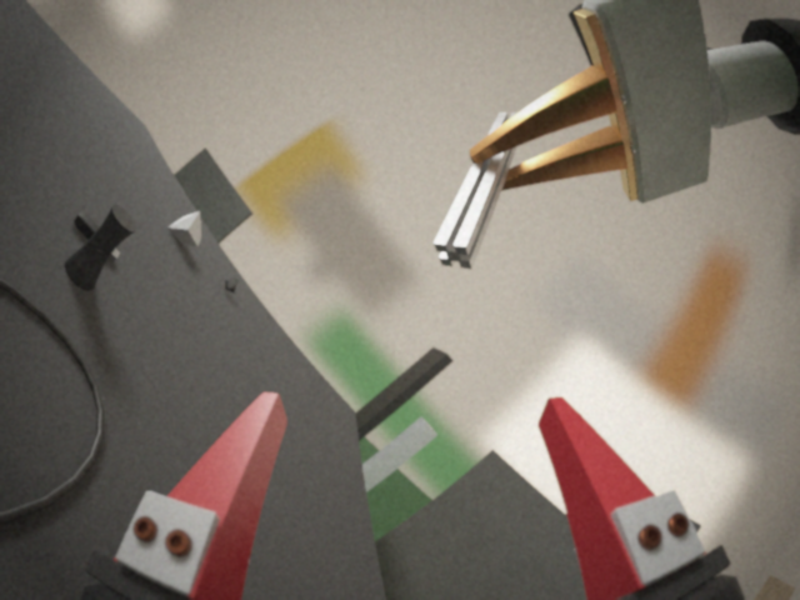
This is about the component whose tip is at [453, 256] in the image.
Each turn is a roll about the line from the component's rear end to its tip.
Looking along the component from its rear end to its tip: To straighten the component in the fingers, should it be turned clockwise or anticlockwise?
Clockwise
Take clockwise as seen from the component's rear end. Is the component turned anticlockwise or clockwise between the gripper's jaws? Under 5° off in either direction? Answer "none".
Anticlockwise
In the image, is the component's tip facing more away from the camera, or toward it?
Toward
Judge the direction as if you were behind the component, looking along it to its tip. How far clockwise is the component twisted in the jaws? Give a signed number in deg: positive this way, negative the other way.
-13
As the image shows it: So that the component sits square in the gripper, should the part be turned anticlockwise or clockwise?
Anticlockwise
